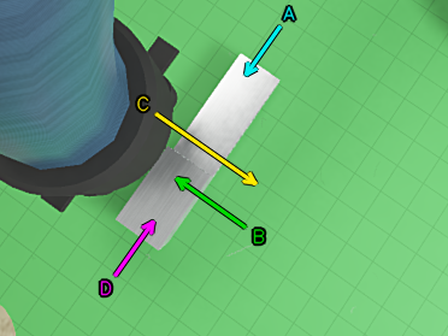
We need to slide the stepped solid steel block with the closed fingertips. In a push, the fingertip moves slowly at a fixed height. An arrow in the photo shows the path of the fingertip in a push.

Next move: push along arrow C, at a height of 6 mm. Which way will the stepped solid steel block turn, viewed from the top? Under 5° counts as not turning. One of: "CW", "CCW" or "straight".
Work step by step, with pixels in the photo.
The push goes from [156, 114] to [254, 183].
In the photo, it goes mostly right.
The center of mass is at [188, 168].
The push's line passes above the center of mass.
Pushing right, above the center of mass, turns it clockwise.
Answer: CW
